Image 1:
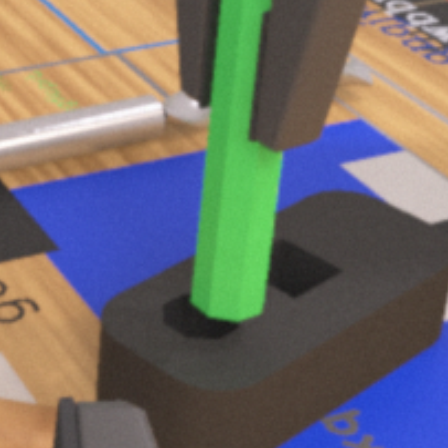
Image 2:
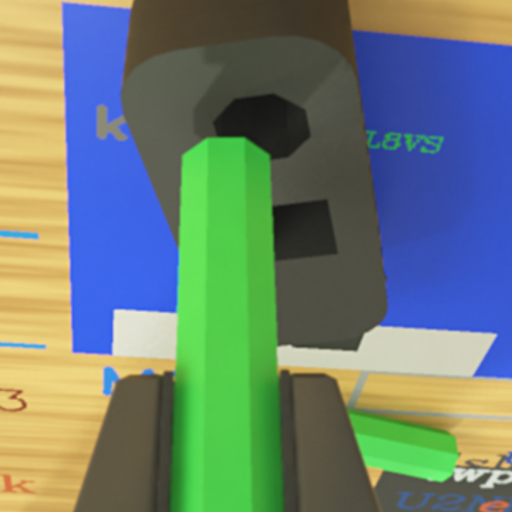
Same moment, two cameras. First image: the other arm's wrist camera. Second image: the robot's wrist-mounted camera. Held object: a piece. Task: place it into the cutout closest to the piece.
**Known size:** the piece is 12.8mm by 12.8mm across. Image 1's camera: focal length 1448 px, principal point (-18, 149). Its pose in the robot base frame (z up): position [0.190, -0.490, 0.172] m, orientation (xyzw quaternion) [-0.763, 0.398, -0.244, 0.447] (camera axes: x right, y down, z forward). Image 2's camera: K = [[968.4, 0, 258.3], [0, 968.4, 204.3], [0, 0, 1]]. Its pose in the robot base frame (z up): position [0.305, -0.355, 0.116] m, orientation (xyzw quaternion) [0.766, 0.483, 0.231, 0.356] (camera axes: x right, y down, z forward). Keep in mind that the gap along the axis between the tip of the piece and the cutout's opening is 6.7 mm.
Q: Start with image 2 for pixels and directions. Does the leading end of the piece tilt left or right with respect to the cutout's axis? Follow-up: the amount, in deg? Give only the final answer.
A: 0.7 deg left
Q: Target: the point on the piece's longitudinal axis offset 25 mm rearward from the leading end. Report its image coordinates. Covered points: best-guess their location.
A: (226, 307)
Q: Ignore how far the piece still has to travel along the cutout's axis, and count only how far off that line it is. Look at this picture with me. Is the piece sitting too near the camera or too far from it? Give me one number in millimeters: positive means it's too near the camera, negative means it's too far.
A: -1 mm
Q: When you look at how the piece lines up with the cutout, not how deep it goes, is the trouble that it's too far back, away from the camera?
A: Yes
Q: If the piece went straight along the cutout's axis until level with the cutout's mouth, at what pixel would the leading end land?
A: (226, 135)
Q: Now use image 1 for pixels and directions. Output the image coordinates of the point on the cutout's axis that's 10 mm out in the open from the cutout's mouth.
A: (205, 272)
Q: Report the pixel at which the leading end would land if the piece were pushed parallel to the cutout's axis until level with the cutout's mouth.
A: (224, 329)
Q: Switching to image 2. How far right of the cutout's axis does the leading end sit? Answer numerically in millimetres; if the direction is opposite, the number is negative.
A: -5
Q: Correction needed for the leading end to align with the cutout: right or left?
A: right
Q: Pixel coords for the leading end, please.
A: (226, 167)
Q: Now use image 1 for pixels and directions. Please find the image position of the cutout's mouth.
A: (200, 316)
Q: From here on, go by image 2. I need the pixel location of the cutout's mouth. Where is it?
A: (262, 129)
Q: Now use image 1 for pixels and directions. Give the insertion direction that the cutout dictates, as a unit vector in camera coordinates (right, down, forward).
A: [-0.02, 0.88, 0.48]
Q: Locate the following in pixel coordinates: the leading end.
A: (227, 299)
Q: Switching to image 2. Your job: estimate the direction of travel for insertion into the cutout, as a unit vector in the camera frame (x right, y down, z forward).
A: [-0.01, -0.77, 0.64]
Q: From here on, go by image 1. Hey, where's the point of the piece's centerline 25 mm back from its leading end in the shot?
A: (241, 181)
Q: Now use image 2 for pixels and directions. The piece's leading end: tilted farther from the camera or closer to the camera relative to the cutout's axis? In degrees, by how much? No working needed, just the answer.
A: 0.5 deg closer
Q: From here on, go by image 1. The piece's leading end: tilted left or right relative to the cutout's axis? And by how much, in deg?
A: 0.1 deg right
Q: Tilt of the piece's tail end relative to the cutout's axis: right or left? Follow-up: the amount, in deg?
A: 0.1 deg left
